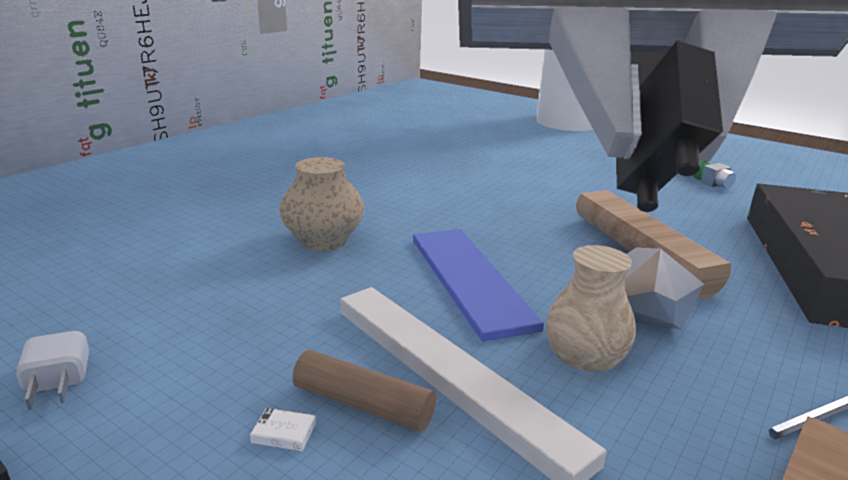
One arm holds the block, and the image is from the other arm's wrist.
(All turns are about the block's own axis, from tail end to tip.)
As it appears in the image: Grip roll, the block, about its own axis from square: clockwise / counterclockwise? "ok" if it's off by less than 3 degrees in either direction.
Clockwise
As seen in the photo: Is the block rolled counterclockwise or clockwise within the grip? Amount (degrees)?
17 degrees clockwise
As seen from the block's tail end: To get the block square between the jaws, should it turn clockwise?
Yes
